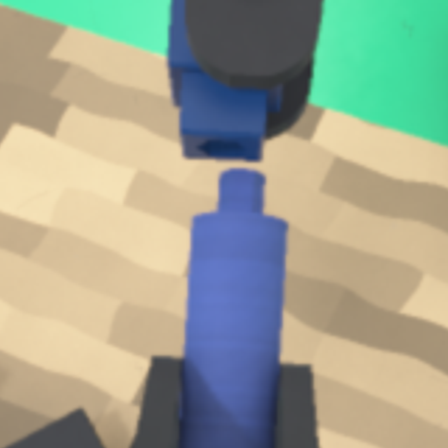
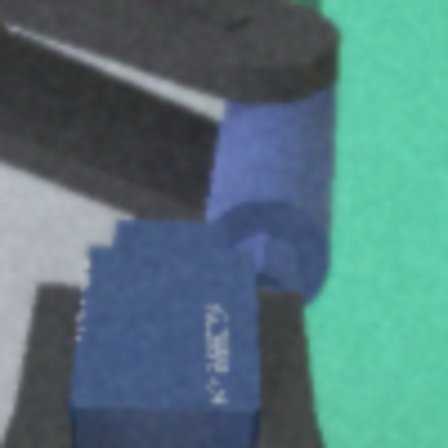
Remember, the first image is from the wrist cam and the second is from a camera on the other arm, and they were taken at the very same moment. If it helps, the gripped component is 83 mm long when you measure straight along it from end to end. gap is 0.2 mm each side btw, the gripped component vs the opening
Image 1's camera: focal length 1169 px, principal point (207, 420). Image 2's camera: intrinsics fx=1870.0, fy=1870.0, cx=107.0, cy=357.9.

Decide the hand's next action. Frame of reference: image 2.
Swing the gripped component's back end 4.5° left, pivoting on its tip. Move the gripped component 0.006 m left and 0.002 m closer to the camera. Then slide it straight in.

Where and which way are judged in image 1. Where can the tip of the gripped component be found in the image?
(242, 173)

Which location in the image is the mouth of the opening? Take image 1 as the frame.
(222, 148)

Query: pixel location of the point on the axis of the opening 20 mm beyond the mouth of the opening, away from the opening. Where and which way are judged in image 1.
(210, 345)

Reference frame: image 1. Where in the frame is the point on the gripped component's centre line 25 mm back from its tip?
(228, 410)

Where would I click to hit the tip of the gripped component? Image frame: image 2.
(261, 299)

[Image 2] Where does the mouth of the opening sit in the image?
(169, 272)

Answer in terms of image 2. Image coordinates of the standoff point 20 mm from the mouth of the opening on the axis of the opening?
(174, 139)

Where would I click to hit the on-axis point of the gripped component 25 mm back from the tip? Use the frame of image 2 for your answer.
(278, 136)

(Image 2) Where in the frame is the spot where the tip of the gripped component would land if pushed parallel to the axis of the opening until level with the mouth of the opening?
(261, 301)

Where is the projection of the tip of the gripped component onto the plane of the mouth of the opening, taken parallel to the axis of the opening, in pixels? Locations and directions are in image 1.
(242, 171)
